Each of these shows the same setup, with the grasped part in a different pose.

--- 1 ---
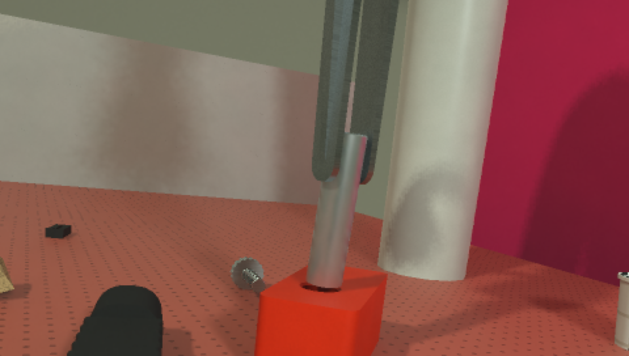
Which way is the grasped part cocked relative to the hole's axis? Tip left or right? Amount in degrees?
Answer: Left, 3 degrees
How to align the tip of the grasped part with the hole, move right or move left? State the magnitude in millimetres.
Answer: Left, 1 mm

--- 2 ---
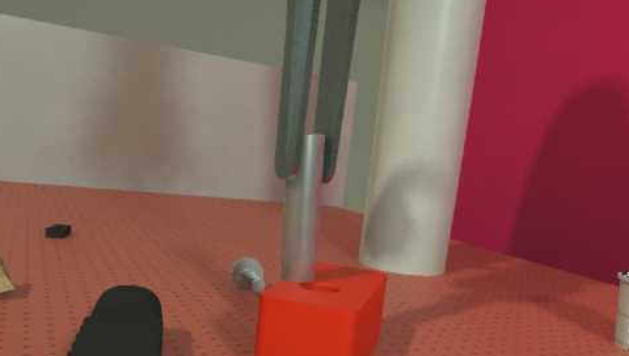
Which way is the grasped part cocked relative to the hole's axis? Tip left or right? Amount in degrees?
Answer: Right, 2 degrees
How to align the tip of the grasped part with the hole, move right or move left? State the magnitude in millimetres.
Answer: Right, 10 mm

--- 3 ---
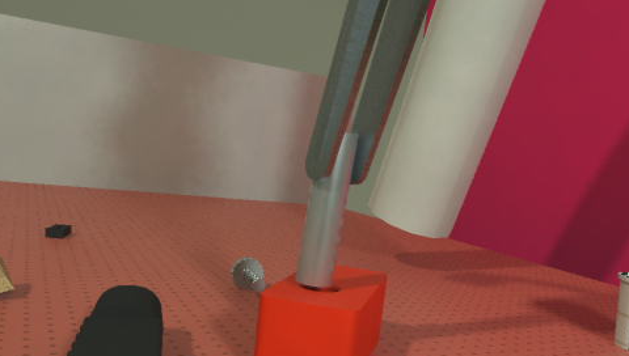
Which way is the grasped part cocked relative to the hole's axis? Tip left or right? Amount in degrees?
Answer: Left, 3 degrees
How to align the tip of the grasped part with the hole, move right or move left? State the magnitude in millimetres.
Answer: Right, 3 mm

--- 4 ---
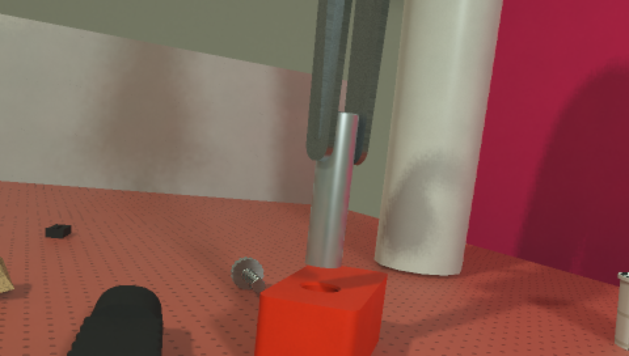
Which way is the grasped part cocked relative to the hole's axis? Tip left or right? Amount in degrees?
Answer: 0 degrees
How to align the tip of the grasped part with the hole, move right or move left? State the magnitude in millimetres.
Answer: 0 mm

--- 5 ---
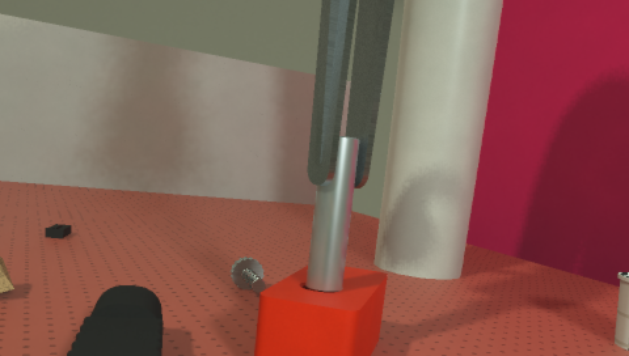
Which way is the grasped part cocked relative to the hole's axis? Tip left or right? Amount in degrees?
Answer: 0 degrees
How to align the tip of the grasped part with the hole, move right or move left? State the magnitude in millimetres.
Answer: Left, 1 mm

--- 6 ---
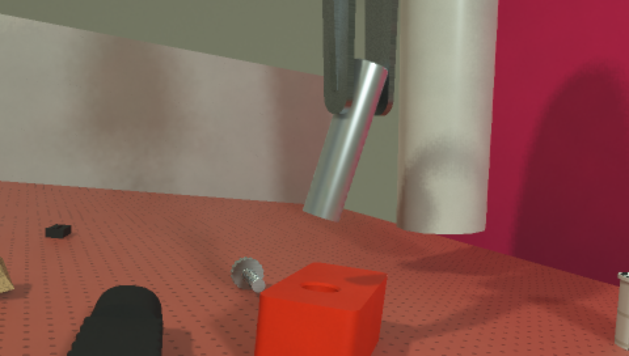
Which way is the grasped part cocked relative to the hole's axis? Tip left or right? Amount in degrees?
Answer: Left, 12 degrees
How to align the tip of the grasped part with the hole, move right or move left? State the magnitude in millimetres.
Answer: Right, 3 mm

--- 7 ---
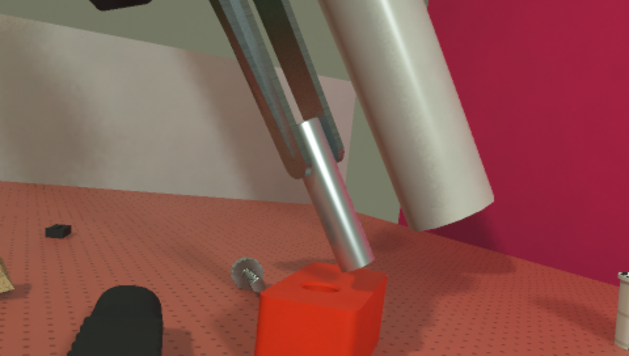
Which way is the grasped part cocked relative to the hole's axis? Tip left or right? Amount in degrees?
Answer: Right, 29 degrees
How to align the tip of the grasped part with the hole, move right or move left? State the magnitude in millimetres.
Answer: Left, 14 mm

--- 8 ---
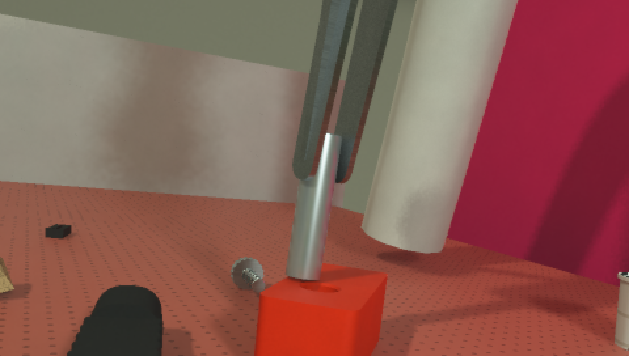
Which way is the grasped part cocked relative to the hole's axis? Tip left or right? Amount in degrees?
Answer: Left, 3 degrees
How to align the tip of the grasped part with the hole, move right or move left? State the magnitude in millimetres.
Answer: Right, 8 mm
